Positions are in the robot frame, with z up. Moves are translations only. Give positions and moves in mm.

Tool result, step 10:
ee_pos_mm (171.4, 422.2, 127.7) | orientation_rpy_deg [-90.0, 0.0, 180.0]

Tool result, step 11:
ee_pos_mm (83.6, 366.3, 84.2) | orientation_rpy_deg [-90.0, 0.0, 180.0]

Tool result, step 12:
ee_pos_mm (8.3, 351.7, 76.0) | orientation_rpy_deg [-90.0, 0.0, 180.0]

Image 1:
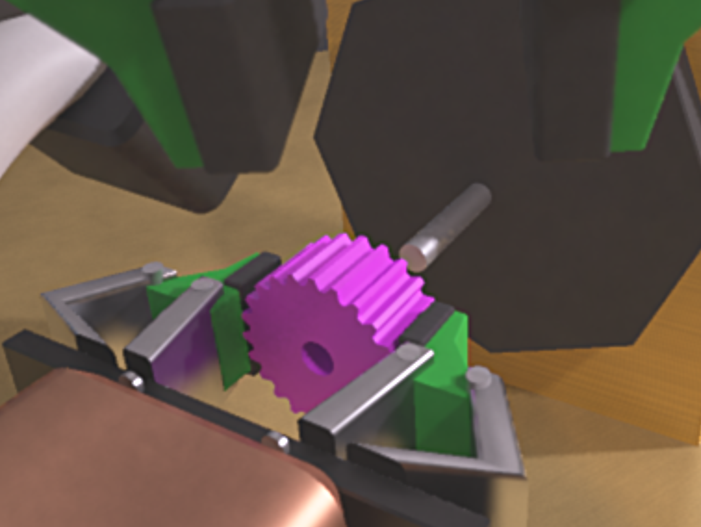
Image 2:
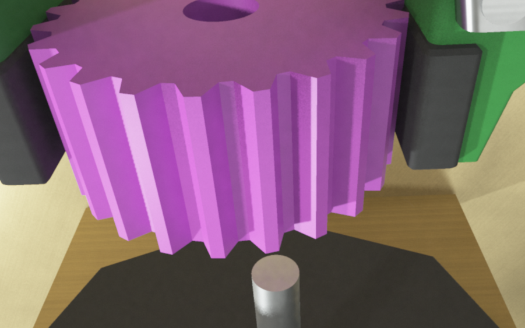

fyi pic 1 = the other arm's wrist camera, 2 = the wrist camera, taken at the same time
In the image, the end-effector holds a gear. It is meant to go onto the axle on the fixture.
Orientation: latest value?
[-90.0, 0.0, 180.0]
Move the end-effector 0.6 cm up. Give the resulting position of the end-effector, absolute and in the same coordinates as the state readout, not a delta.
(8.3, 351.7, 82.0)
